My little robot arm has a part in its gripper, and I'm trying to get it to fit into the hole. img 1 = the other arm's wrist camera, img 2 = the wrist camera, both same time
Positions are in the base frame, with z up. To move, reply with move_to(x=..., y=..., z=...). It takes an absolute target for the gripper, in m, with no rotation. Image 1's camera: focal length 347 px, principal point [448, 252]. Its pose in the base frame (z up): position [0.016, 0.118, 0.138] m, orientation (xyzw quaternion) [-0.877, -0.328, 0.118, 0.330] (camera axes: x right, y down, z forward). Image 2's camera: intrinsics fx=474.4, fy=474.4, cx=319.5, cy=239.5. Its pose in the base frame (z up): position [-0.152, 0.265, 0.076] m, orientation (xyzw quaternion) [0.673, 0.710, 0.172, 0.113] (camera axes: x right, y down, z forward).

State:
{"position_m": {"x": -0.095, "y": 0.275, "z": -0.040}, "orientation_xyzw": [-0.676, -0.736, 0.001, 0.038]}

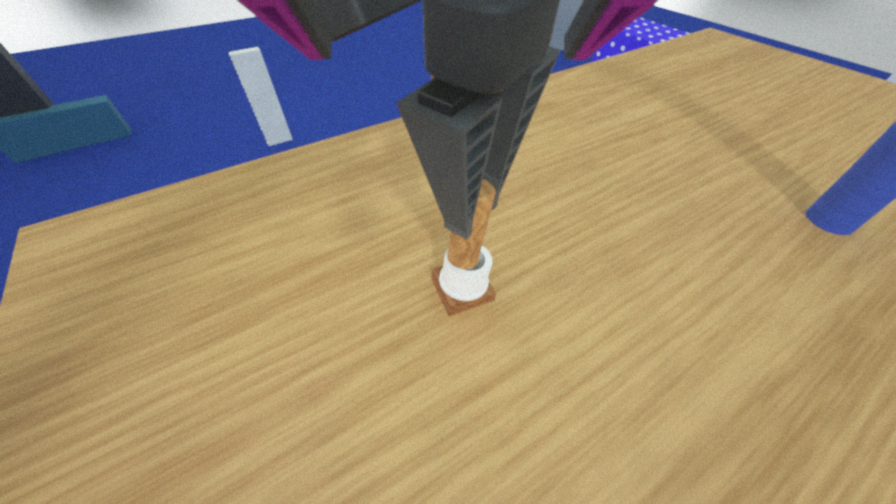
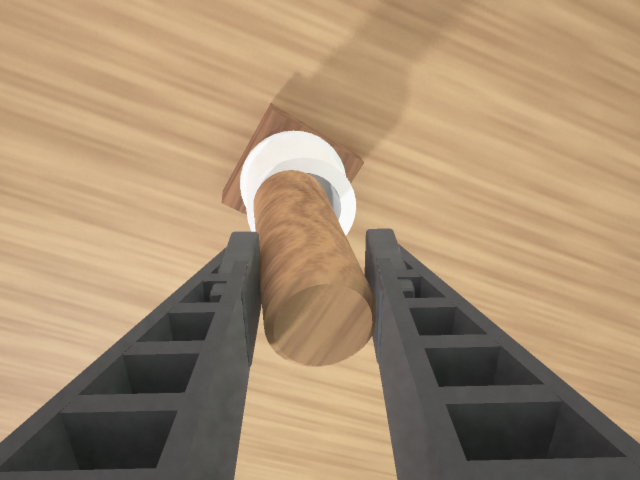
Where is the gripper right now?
{"x": -0.095, "y": 0.275, "z": -0.040}
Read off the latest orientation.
[-0.676, -0.736, 0.001, 0.038]
